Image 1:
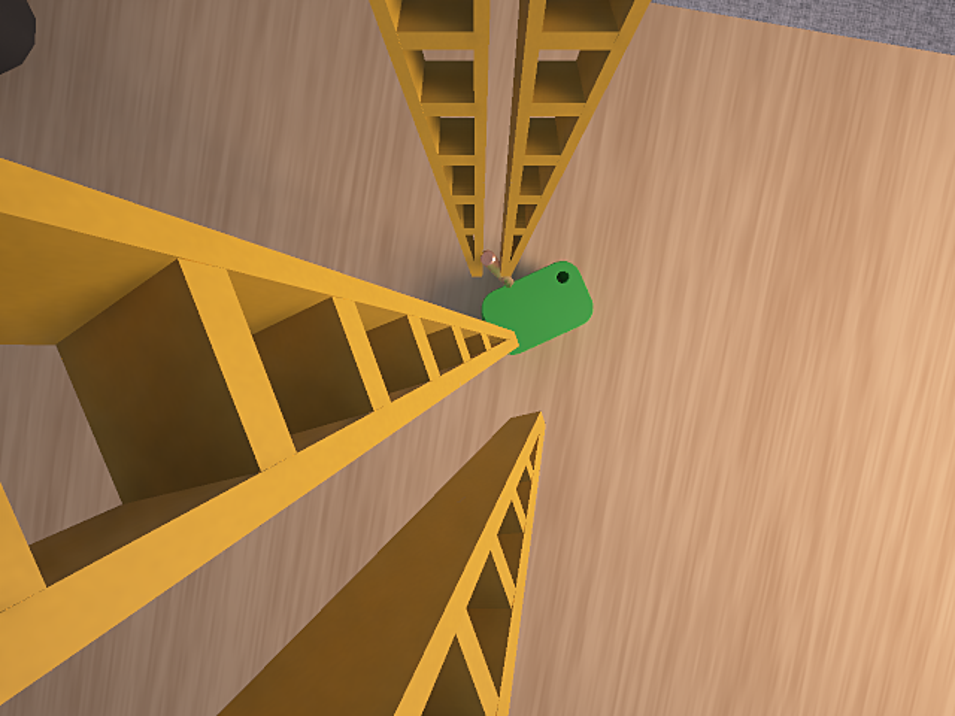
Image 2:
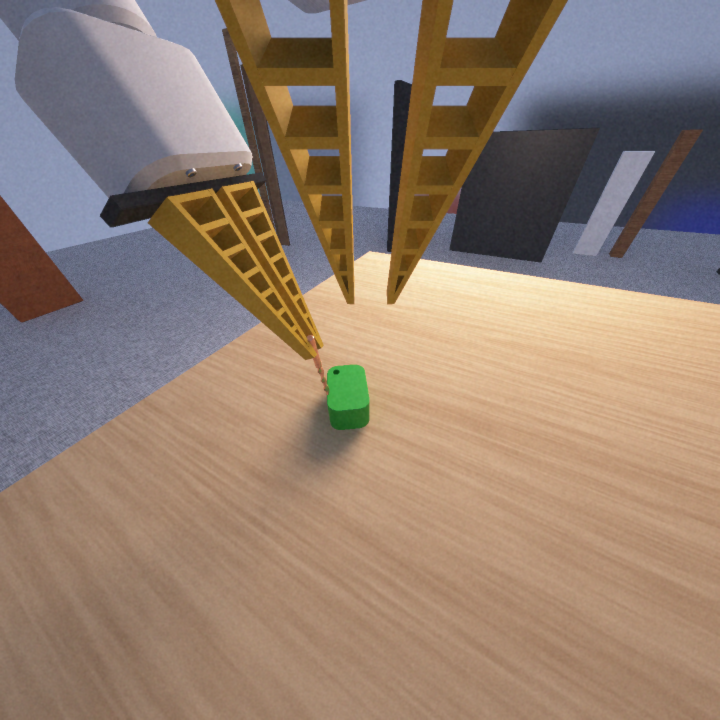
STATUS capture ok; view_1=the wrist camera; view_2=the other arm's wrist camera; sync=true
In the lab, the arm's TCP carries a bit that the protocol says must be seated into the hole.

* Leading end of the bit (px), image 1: (509, 283)
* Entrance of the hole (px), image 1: (562, 277)
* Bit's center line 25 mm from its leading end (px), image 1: (504, 277)
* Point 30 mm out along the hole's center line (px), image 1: (576, 266)
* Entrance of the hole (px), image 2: (336, 372)
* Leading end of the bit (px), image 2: (327, 392)
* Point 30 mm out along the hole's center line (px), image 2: (333, 350)
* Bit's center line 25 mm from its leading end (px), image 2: (322, 378)
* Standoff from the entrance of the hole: 1.7 mm
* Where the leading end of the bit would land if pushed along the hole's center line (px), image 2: (327, 393)
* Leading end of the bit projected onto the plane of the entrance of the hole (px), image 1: (509, 284)
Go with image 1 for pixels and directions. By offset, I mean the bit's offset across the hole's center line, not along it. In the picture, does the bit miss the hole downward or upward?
It misses downward in the picture.
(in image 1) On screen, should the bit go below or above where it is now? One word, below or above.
above
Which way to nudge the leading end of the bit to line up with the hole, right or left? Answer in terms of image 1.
Right
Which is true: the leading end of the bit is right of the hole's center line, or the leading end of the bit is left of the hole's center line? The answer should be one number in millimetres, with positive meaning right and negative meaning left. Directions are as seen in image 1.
-31.7
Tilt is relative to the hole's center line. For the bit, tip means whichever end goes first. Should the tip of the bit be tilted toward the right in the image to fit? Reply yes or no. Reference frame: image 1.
no
